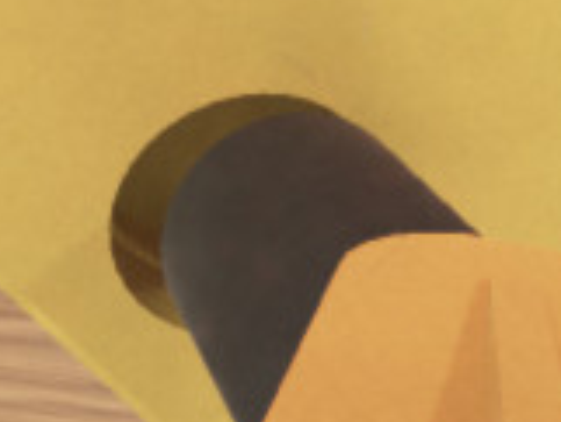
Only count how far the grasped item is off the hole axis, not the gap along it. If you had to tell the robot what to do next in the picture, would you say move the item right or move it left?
I'd say move it left.
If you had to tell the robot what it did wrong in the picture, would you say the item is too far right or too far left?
I'd say it's too far right.
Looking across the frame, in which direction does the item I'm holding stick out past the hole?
To the right.
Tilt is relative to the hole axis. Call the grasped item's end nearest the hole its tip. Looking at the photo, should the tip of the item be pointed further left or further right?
It should be pointed further right.
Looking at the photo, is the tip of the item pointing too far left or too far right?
It's pointing too far left.
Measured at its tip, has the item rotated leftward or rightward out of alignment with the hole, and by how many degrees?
Leftward, 5°
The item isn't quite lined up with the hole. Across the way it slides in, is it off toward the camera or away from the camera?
away
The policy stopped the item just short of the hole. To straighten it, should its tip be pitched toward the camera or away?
Its tip should be pitched toward the camera.
